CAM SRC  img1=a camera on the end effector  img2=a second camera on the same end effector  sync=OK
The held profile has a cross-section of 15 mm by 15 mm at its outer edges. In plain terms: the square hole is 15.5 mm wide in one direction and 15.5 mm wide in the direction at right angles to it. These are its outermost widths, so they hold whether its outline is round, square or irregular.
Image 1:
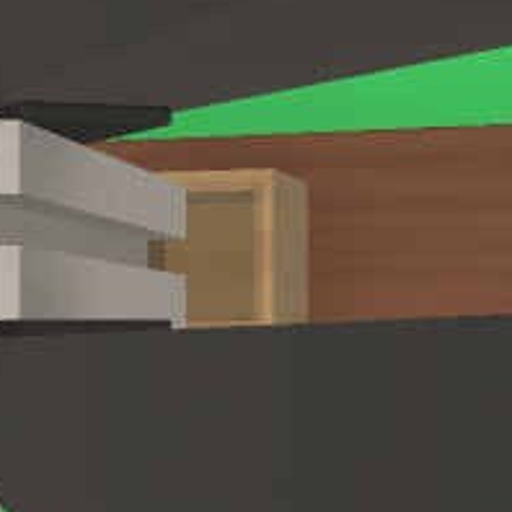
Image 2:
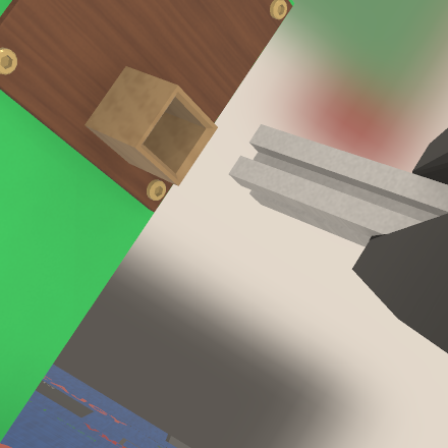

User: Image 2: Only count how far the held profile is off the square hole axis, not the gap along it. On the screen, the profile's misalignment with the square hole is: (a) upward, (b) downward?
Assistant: (a) upward
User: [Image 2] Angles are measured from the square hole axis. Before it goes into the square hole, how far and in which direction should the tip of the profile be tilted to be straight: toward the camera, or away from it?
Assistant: 4° toward the camera
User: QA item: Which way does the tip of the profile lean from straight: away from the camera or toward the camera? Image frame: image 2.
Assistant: The tip leans 4° away from the camera.
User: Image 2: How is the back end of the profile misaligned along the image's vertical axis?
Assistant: Tilted up
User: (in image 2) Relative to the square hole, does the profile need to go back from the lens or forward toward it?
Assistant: Forward toward the lens, 0.9 mm.
